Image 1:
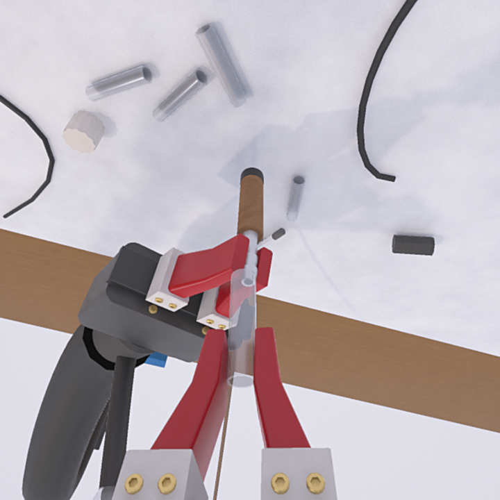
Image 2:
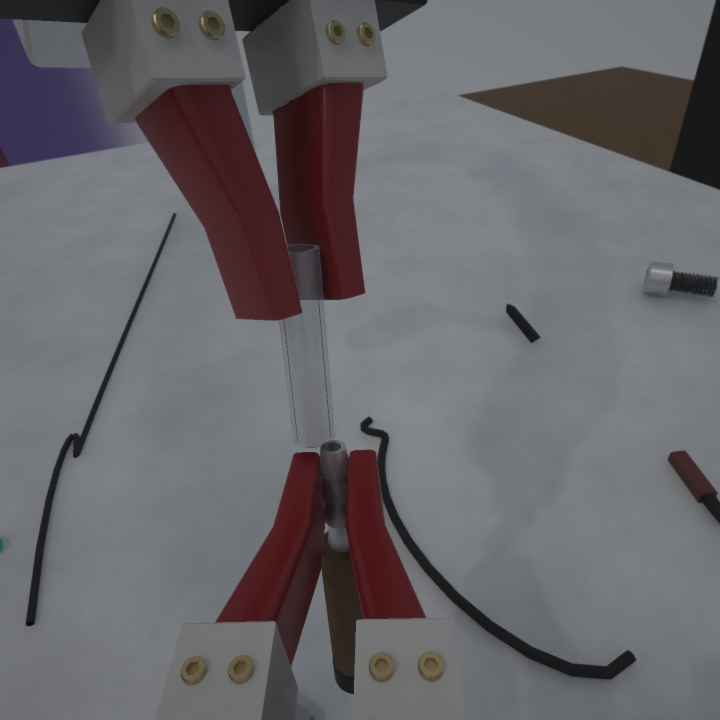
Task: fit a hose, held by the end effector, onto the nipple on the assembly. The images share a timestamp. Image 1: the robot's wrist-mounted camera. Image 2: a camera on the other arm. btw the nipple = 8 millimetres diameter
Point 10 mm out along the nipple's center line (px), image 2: [329, 410]
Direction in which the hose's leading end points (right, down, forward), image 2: [0.05, 0.93, 0.37]
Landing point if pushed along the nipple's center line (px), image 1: [243, 274]
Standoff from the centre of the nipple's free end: 1.2 mm
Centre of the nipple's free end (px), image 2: [333, 446]
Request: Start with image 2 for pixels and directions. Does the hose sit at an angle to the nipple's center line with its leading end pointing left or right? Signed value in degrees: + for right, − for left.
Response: -1
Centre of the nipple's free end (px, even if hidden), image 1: [248, 282]
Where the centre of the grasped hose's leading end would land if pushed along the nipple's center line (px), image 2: [314, 441]
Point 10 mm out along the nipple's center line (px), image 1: [247, 300]
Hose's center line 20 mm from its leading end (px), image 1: [242, 315]
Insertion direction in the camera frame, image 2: [0.07, 0.92, 0.39]
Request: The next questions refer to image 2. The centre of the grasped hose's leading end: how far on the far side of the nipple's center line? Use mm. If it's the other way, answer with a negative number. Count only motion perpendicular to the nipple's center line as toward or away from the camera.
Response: 3.7
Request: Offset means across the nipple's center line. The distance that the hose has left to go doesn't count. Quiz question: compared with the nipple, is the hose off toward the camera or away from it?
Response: Away from it
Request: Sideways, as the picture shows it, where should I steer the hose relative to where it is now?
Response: Further right
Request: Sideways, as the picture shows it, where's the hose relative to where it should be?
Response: Too far left
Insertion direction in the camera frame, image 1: [0.02, -0.71, 0.70]
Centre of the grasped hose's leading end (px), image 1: [243, 276]
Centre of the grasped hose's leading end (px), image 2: [314, 437]
